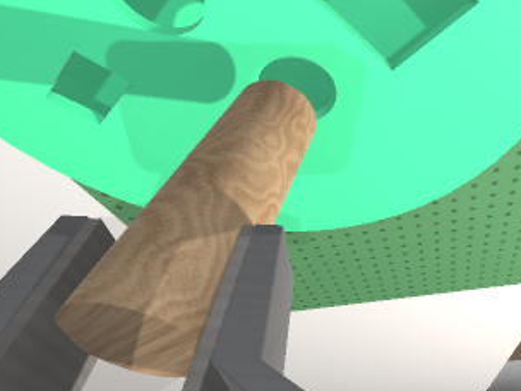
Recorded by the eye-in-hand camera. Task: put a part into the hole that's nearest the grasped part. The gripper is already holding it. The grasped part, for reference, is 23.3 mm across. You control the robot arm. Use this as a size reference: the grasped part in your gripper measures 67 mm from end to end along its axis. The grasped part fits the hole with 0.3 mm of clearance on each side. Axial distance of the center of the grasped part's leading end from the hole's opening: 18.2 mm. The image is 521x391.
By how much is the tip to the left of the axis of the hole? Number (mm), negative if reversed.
+3.9
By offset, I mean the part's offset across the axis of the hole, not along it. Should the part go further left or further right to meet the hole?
right
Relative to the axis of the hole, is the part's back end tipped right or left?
left
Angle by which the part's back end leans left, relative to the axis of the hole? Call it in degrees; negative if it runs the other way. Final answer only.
+12.3
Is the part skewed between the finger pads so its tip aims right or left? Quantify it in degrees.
right, 5.6°
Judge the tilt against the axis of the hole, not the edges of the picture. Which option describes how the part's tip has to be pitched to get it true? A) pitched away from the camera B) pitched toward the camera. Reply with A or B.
B
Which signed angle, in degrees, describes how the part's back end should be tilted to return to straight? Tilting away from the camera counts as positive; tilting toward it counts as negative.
+5.9°
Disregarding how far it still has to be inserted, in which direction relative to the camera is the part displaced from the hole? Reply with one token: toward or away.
toward
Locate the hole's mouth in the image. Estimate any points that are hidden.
(294, 92)
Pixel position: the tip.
(277, 116)
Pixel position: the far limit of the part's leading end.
(271, 146)
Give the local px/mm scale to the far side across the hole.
2.4
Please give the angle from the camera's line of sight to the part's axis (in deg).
38.3°
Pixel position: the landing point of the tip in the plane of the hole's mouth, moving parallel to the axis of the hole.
(284, 79)
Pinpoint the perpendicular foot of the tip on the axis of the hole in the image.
(288, 129)
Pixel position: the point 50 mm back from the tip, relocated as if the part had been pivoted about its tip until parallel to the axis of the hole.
(247, 277)
